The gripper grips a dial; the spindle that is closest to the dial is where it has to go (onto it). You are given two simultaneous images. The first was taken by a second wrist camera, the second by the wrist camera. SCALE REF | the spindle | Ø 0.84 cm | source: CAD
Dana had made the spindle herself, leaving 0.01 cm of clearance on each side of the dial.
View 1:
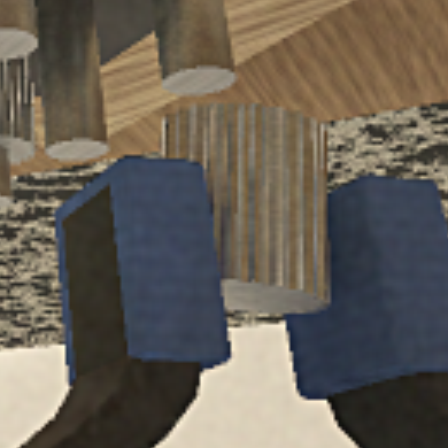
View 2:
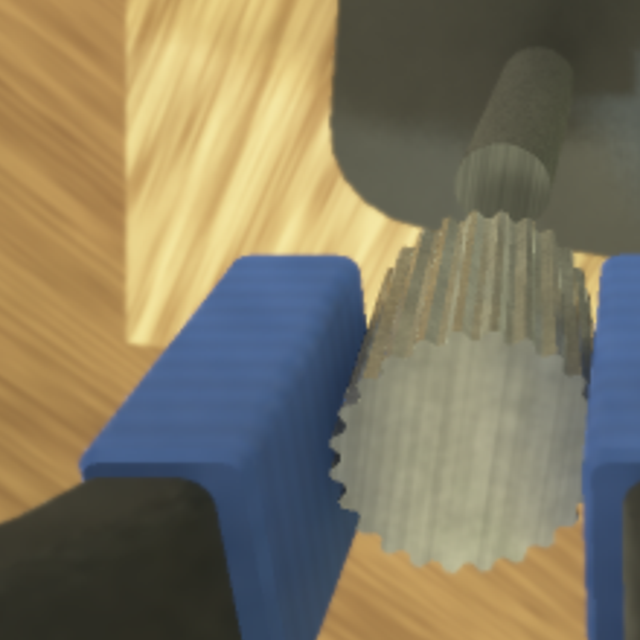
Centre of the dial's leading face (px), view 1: [242, 128]
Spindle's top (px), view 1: [199, 81]
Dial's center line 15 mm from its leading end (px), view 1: [240, 268]
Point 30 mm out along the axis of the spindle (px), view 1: [237, 349]
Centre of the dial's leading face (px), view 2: [485, 308]
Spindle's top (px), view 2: [502, 187]
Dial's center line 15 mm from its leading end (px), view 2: [474, 425]
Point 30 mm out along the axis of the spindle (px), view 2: [418, 440]
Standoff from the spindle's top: 8.1 mm
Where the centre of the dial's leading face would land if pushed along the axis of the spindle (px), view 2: [501, 254]
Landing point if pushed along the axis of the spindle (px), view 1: [231, 59]
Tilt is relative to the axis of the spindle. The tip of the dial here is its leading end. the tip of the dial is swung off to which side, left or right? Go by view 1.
right
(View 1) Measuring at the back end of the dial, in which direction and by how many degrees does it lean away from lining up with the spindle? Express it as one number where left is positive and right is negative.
+9°
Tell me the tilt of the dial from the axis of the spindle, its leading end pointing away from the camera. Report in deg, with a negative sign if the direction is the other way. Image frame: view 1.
-1
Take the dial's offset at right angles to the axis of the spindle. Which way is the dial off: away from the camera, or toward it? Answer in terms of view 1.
toward
